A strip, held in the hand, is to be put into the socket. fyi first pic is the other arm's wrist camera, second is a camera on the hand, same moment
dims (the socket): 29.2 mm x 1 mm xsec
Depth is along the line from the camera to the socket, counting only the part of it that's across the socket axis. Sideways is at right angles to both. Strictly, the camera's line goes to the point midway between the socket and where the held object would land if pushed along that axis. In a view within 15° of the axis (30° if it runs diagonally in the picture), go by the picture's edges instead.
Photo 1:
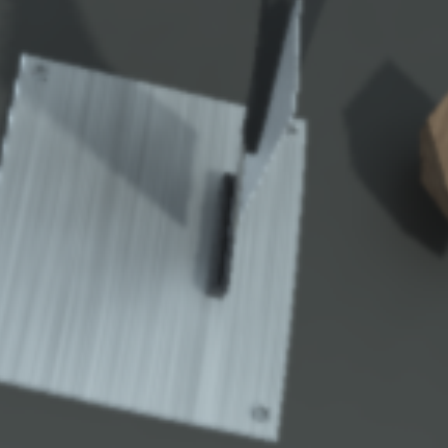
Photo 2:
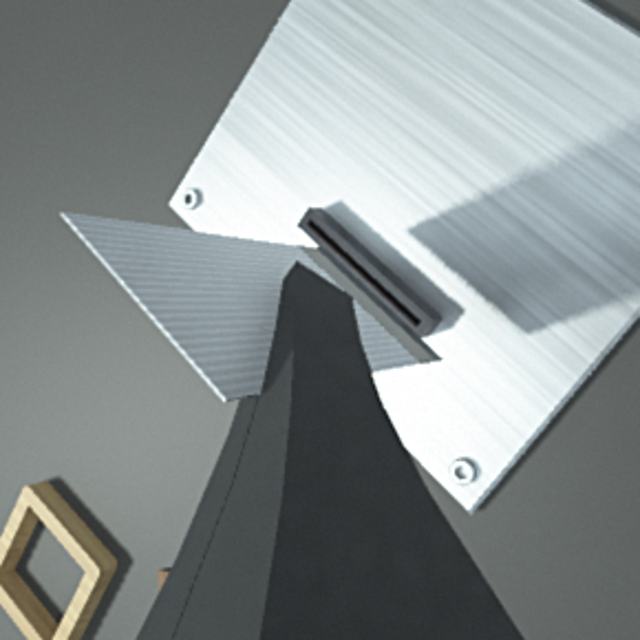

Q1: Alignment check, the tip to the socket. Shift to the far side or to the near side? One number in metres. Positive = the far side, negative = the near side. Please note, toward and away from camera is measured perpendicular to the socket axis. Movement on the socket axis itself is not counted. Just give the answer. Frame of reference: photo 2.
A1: 0.0071

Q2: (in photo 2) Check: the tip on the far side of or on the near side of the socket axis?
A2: Near side

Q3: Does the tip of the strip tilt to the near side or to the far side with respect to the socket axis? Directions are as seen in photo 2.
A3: Far side

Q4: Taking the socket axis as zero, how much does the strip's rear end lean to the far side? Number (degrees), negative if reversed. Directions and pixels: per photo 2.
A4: -3

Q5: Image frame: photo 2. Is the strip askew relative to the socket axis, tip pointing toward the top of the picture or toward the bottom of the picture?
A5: Down

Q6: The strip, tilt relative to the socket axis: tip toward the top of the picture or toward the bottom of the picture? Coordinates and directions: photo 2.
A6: Down

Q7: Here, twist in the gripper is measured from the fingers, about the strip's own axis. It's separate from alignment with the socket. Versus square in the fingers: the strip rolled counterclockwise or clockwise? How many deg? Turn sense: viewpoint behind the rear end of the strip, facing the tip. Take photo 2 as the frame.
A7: 0 degrees

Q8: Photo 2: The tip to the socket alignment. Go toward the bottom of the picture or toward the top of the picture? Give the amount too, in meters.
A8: Up, 0.0059 m

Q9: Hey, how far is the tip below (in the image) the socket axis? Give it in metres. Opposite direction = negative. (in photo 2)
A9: 0.0059
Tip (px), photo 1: x=235, y=186
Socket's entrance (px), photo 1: x=227, y=230
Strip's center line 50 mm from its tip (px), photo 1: x=286, y=77
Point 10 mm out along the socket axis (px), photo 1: x=239, y=213
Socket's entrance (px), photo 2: x=360, y=270
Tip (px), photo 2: x=381, y=302
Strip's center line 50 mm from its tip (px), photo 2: x=197, y=300
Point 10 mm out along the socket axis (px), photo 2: x=332, y=271
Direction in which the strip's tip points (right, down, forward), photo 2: [0.43, 0.10, 0.90]
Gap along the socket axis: 0.0066 m
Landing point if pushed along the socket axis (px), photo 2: x=398, y=300
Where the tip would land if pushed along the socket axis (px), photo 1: x=228, y=197
